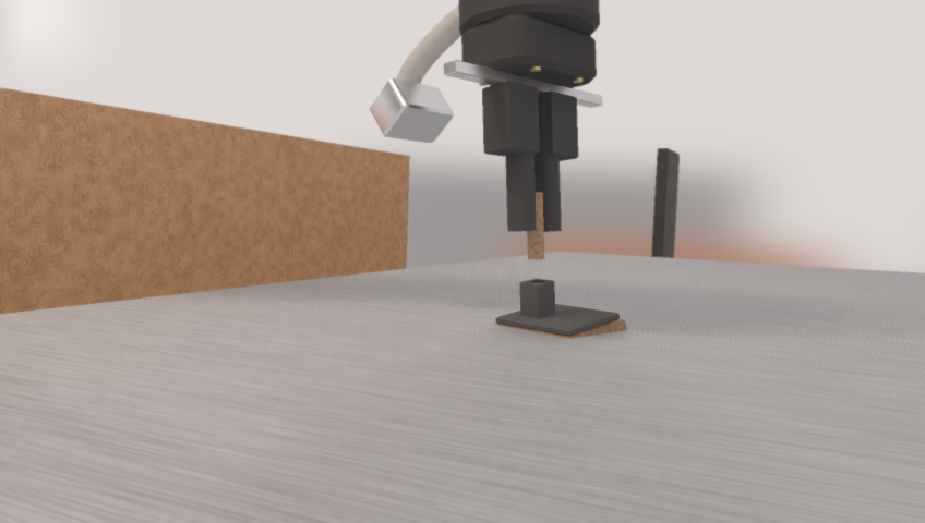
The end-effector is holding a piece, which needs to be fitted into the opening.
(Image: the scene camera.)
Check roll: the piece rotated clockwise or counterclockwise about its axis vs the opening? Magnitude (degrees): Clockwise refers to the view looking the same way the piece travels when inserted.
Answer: Can't tell exactly from this view: somewhere between 18° clockwise and 12° counterclockwise. I'd look again from closer, or from another side.
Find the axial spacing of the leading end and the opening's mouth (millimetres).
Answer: 11.3 mm
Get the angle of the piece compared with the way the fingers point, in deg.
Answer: 0°
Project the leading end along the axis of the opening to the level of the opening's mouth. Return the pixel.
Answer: [536, 281]
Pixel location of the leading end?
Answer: [536, 259]
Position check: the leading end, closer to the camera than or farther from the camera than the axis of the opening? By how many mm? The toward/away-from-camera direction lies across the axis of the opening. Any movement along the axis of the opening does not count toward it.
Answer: Unclear from this view: somewhere between 8.0 mm closer and 6.0 mm farther. A closer look or another angle would help.
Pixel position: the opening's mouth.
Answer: [537, 281]
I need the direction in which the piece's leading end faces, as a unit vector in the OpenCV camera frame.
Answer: [0.03, 1.00, -0.01]
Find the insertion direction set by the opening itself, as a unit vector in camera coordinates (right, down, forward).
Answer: [0.05, 0.99, 0.15]
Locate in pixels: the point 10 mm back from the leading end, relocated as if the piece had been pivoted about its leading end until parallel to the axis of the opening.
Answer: [535, 240]
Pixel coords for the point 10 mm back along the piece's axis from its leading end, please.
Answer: [535, 240]
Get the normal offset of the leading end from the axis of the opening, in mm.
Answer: 0.4 mm
